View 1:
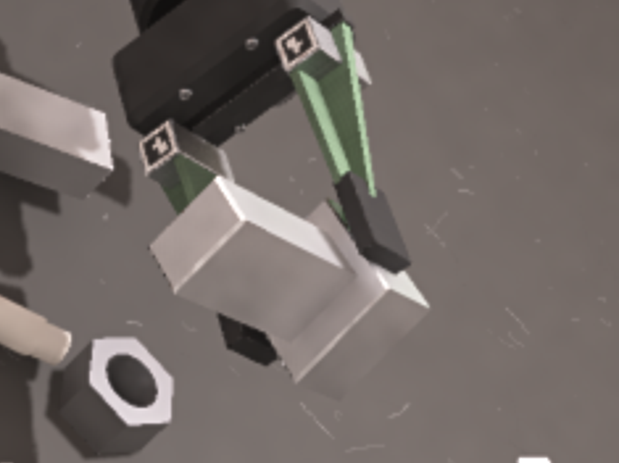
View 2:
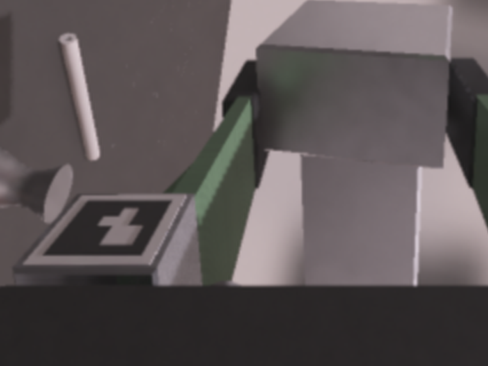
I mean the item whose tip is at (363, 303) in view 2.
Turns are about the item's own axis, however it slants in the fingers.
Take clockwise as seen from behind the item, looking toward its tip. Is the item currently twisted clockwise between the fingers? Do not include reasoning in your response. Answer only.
Yes

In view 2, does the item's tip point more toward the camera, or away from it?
Away

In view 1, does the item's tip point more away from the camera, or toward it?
Toward

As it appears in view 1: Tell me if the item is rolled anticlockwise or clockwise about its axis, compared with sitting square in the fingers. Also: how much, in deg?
Anticlockwise, 12 degrees

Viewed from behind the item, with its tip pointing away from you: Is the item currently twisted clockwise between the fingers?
Yes
